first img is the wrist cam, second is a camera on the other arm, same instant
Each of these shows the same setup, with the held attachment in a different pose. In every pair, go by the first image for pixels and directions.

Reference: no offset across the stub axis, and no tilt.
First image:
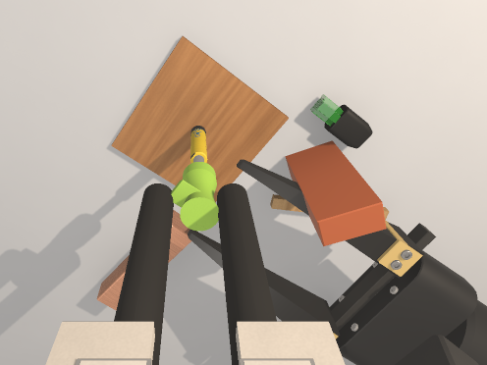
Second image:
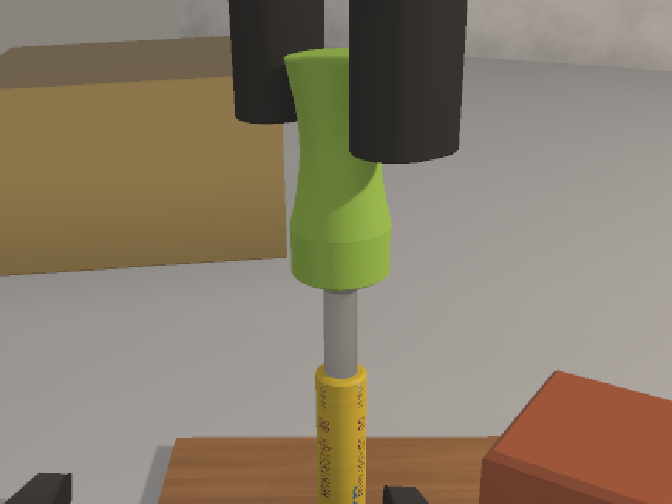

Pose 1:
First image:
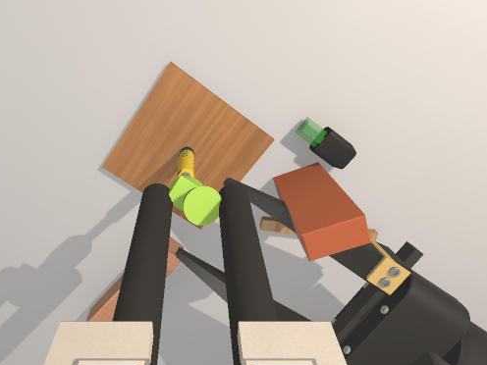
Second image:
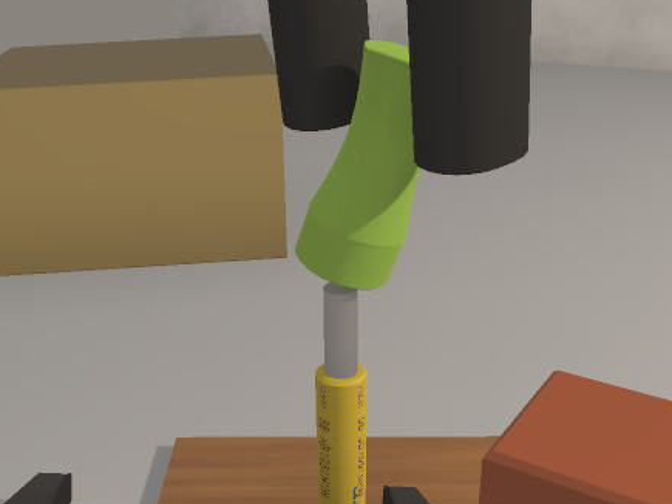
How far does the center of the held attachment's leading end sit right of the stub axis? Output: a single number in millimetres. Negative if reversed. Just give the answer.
0.0

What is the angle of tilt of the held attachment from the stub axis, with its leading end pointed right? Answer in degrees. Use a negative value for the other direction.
-13.4

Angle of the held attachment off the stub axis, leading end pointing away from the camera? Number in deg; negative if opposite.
14.2

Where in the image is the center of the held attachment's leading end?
(184, 191)

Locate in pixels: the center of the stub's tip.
(184, 188)

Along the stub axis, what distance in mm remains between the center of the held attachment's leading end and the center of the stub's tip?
4.4 mm
